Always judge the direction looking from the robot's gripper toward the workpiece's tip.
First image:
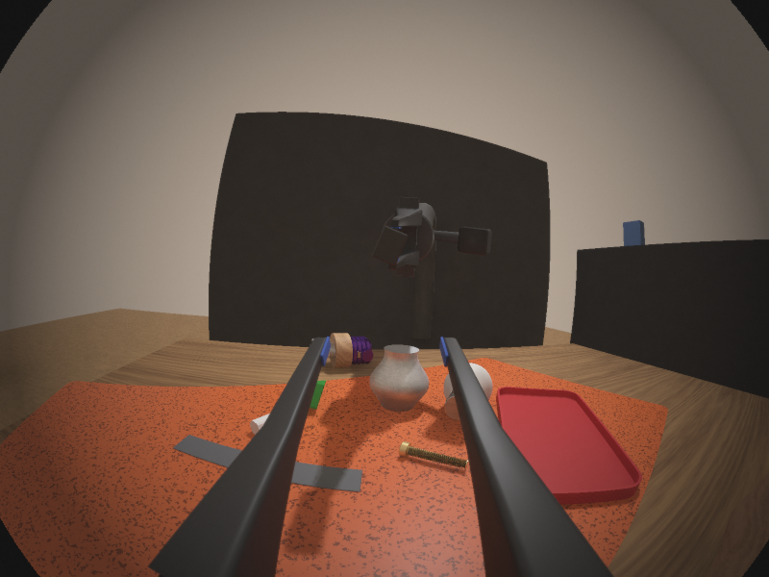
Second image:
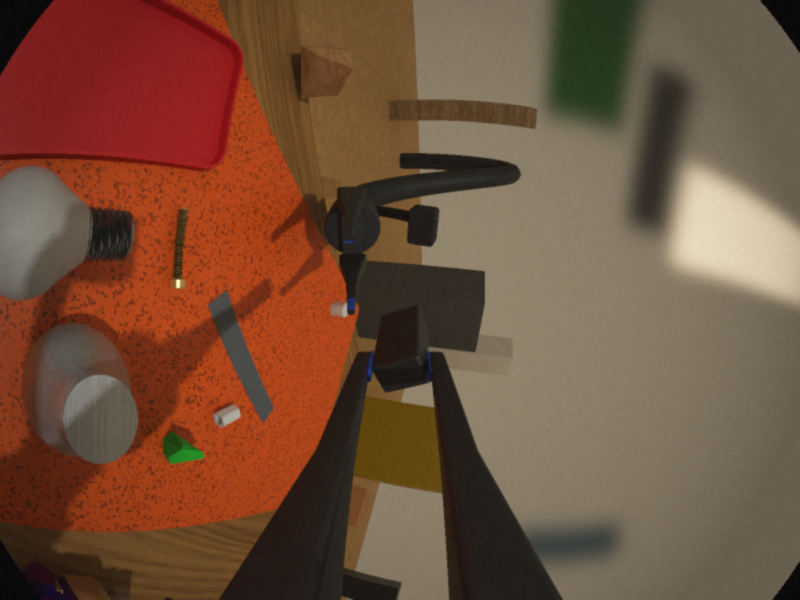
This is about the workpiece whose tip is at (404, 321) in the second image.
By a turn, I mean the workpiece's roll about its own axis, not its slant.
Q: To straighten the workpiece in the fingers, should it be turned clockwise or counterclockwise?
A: clockwise
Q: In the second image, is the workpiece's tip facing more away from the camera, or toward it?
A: away
